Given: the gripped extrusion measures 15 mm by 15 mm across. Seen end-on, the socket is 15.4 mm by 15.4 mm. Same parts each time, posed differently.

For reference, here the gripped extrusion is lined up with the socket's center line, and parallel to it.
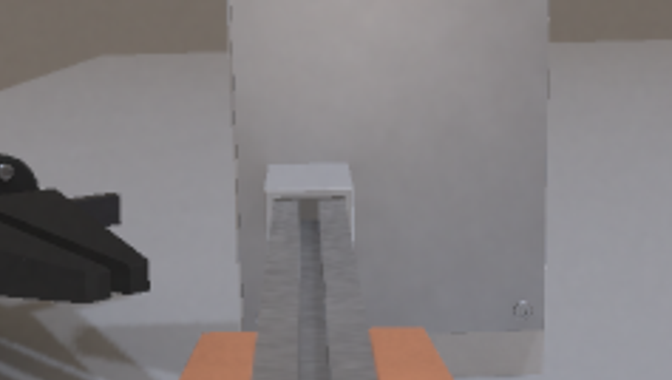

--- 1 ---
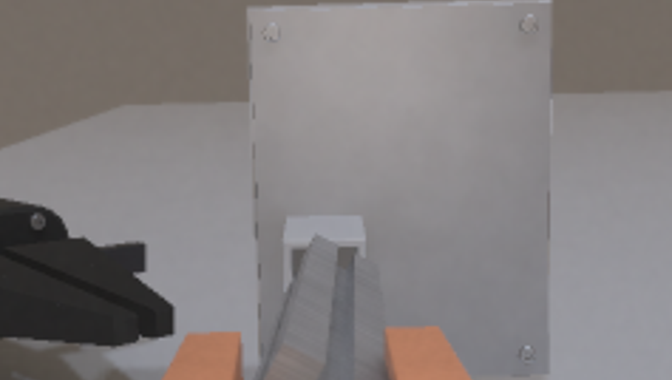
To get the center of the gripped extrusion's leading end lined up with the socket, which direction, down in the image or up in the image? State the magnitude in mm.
Down, 4.0 mm
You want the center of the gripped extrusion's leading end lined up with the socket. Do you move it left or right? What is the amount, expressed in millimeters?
Left, 1.1 mm
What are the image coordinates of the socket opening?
(325, 280)
